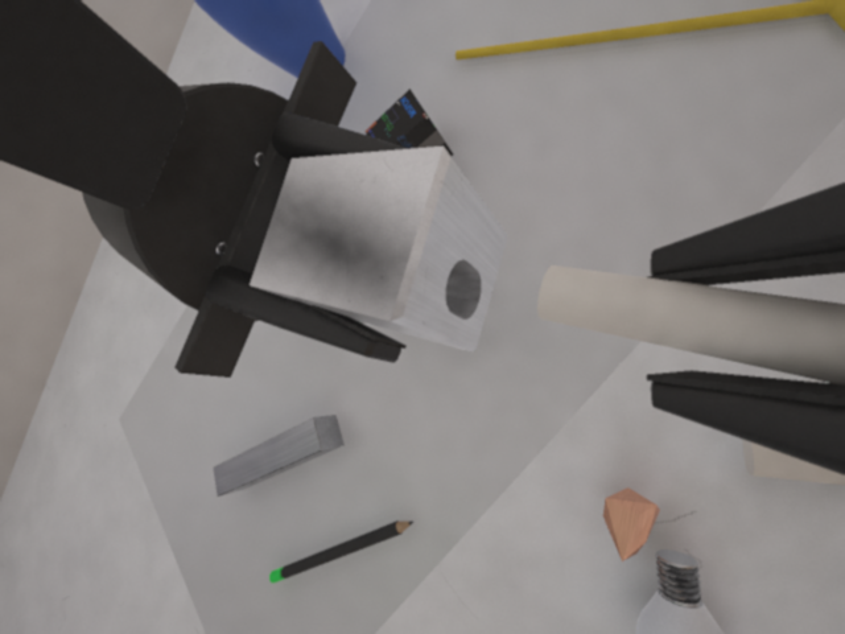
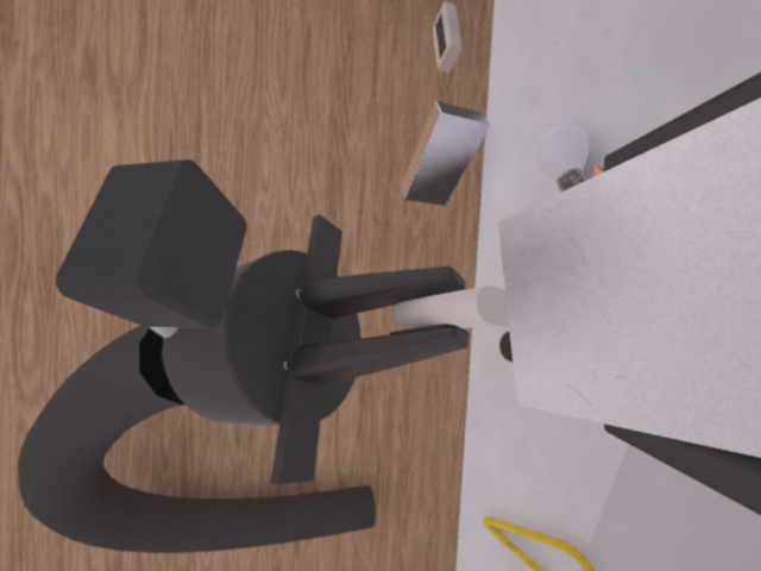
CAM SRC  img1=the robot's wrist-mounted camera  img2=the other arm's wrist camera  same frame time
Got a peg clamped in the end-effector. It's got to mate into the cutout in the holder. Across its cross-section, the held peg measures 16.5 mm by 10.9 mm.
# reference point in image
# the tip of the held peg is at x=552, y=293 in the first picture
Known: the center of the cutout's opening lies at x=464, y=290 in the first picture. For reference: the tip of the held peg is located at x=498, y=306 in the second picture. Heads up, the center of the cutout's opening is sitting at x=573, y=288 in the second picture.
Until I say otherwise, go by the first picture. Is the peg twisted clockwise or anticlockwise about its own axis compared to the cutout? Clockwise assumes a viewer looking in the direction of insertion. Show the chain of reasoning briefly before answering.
Across its leading end, its midline runs from x=546, y=319 to x=558, y=267
Matched to the cutout, that would run from x=544, y=318 to x=559, y=268
So it's rolled about 13° anticlockwise
Answer: anticlockwise
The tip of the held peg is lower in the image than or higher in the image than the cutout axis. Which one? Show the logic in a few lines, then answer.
Leading end at x=552, y=293, cutout at x=464, y=290
Gap along the axis ≈ 21.4 mm
Pushed straight in, it lands at x=461, y=279
Its miss has a component of 10.4 px toward the top of the picture
Scale that way ≈ 4.15 px/mm
Offset = 10.4 / 4.15 = 2.5 mm
Answer: higher
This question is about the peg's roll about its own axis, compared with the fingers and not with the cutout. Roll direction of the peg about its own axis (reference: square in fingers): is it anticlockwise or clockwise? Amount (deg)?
anticlockwise, 1 deg
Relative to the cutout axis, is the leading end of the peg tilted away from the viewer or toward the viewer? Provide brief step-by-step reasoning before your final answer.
Leading end at x=552, y=293
30 mm back along its center line: x=738, y=326
If it were straight, that would be at x=739, y=322
The difference has a component of 1.0 px toward the viewer
At about 1.11 px/mm, that's 1.0 / 1.11 = 0.9 mm
Its rear end leans asin(0.9 / 30) = 2° that way, so its leading end points away from the viewer
Answer: away
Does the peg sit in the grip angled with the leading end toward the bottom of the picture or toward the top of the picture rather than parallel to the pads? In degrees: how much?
up, 13 deg
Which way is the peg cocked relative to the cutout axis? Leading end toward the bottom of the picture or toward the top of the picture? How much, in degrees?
up, 1 deg
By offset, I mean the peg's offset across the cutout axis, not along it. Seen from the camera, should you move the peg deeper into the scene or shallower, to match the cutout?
Deeper
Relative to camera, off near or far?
Near
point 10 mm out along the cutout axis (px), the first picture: x=502, y=297
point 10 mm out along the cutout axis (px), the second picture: x=537, y=294
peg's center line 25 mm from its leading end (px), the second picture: x=446, y=311
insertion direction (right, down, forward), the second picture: [0.40, -0.14, -0.90]
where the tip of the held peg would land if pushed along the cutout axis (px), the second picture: x=566, y=296
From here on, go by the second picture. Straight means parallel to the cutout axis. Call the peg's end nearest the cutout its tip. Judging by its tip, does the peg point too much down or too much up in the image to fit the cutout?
down
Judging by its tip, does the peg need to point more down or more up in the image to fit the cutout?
up
